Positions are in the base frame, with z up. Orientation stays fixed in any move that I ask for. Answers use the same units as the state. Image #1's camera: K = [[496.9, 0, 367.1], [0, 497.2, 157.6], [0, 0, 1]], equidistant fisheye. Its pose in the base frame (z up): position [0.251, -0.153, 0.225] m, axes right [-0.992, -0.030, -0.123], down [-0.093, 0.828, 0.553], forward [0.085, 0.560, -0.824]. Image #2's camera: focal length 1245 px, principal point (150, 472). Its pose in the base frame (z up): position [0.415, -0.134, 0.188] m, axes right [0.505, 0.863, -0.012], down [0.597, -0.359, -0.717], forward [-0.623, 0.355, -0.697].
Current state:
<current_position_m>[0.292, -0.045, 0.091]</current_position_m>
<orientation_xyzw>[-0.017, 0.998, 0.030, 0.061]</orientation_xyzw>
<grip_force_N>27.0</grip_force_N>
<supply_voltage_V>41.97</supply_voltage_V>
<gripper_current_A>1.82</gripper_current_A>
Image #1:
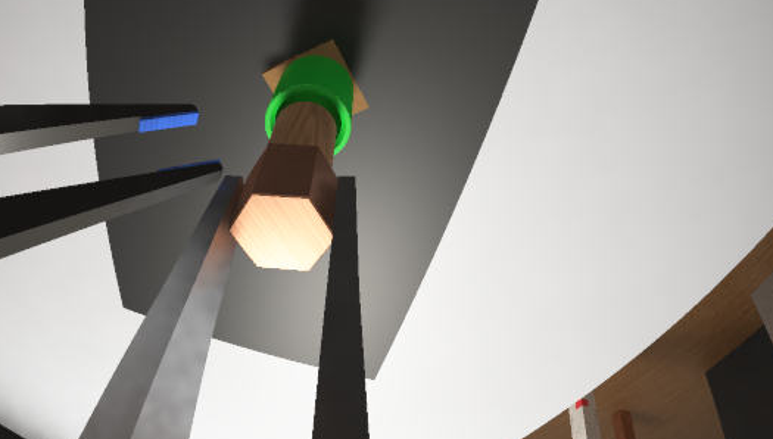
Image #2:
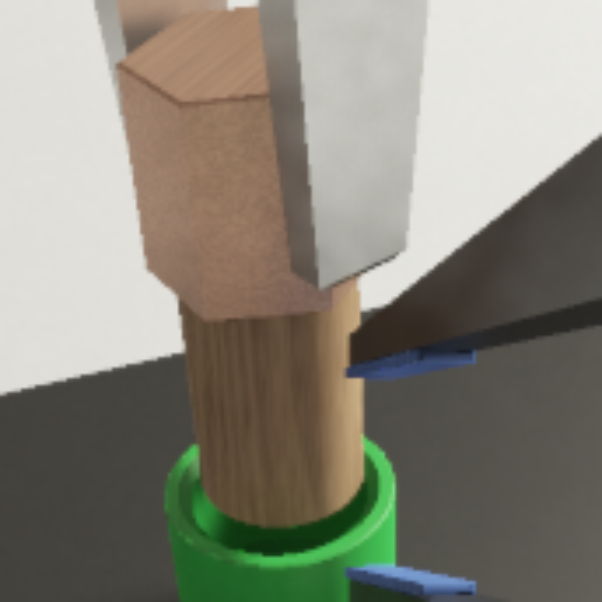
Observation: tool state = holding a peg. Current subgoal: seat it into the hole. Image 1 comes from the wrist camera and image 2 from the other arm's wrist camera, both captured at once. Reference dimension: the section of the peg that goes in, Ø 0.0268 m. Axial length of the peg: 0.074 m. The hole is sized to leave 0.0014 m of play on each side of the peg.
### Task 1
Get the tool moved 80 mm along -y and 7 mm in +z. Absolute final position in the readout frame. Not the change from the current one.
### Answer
[0.292, -0.125, 0.098]

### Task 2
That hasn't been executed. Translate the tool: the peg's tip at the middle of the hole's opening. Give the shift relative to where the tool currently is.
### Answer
[0.000, -0.001, -0.001]
